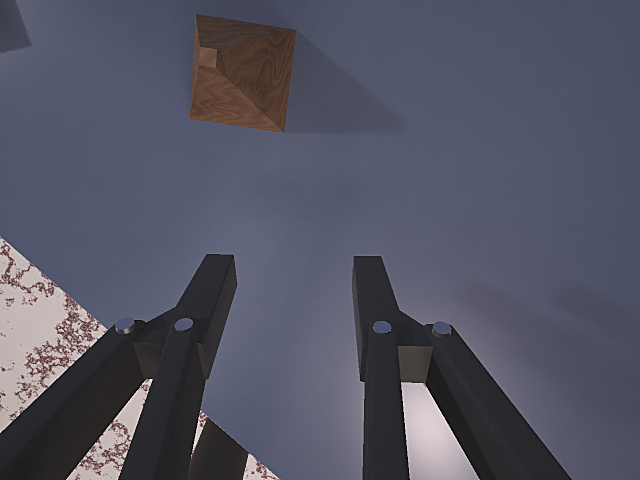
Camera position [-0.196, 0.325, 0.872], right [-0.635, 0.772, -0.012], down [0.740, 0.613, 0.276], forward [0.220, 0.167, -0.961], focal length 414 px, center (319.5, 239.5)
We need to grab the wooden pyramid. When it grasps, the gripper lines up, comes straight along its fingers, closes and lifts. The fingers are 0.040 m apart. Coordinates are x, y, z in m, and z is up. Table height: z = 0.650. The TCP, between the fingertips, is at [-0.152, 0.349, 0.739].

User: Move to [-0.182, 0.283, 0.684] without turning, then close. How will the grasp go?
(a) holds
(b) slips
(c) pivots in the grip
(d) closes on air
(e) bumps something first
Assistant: a

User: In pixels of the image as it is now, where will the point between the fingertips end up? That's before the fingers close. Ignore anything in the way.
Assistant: [227, 82]

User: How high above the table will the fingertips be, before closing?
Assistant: 0.034 m

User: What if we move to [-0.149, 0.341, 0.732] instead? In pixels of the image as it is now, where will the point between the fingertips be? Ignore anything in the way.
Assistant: [273, 257]

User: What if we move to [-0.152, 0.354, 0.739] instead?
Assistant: [306, 280]

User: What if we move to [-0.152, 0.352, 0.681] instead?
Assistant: [308, 233]

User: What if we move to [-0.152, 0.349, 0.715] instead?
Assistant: [298, 250]

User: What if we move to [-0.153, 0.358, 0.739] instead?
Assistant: [318, 285]

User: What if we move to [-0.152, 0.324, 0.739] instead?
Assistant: [234, 226]

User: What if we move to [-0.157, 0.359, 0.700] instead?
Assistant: [327, 246]

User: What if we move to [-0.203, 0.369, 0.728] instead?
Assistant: [432, 189]
